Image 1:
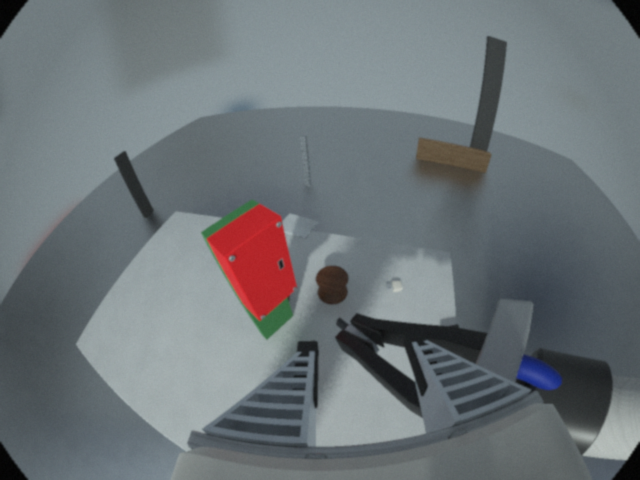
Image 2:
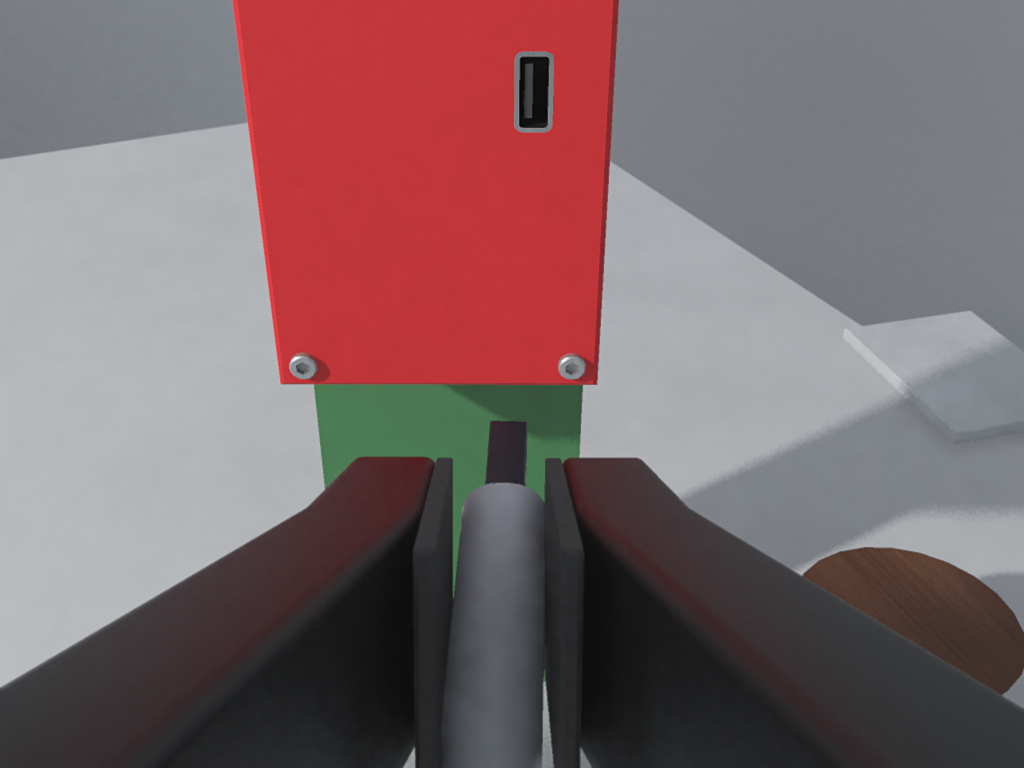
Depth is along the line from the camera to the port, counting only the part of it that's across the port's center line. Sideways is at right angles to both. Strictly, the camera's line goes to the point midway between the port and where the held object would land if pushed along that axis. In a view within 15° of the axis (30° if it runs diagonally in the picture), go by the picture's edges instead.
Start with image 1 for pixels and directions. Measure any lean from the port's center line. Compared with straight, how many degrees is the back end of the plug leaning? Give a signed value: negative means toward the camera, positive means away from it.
+4°
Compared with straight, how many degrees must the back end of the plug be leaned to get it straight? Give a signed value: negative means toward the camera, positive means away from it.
-4°
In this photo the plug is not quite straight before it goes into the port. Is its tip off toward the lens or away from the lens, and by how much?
Toward the lens, 4°
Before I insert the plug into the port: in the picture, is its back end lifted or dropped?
Dropped
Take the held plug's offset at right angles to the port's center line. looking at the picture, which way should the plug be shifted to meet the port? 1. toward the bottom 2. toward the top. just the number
2
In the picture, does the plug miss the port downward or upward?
It misses downward in the picture.
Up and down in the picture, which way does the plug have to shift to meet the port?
Up
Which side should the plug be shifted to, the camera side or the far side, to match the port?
The camera side, 16.1 mm.
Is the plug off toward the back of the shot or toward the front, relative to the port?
Toward the back
